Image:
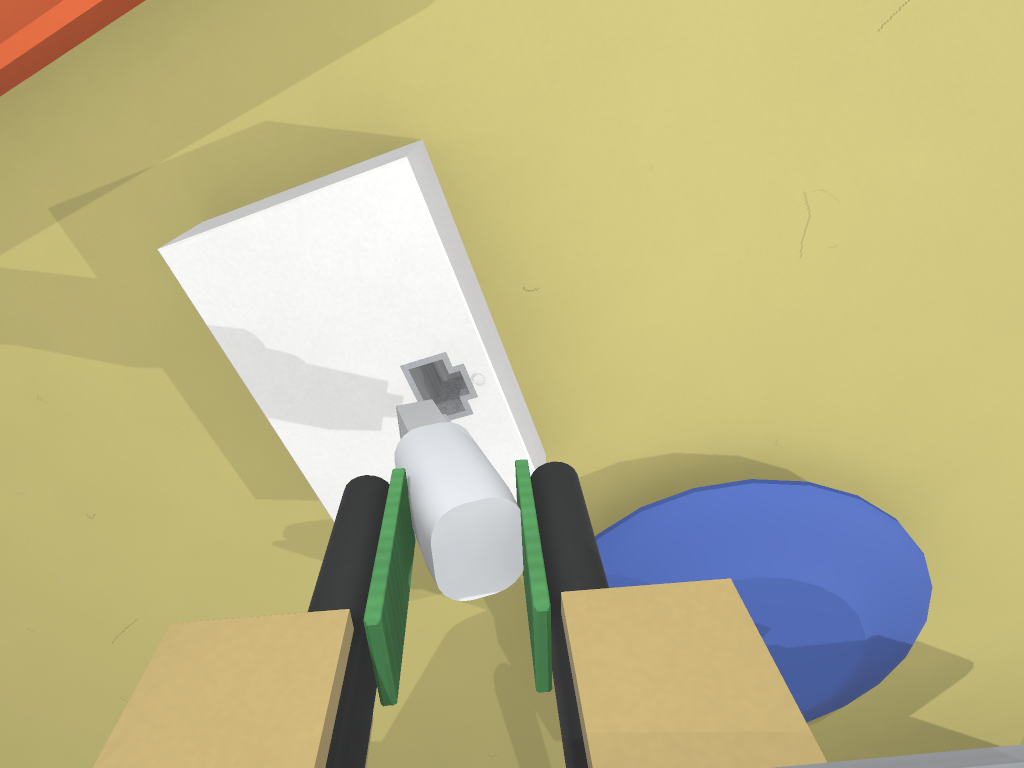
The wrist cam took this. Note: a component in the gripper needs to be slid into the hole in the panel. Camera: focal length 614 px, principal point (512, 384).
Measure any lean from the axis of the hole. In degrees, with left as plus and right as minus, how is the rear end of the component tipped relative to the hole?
-16°

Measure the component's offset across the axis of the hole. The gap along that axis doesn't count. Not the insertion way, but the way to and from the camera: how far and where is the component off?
5.0 mm too far from the camera

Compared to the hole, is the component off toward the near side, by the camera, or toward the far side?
Toward the far side, 5.0 mm.

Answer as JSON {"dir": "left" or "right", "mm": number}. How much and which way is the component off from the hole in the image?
{"dir": "left", "mm": 1.7}

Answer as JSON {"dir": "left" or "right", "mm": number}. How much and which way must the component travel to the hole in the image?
{"dir": "right", "mm": 1.7}

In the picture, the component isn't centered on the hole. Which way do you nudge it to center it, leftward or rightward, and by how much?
Rightward, 1.7 mm

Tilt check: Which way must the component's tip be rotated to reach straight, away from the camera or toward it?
The tip must be rotated 17° toward the camera.

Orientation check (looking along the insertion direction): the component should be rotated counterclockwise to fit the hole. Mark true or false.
True

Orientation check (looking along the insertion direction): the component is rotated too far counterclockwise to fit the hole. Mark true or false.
False

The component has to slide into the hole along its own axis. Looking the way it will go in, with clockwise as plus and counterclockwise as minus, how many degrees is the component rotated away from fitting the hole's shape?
+17°
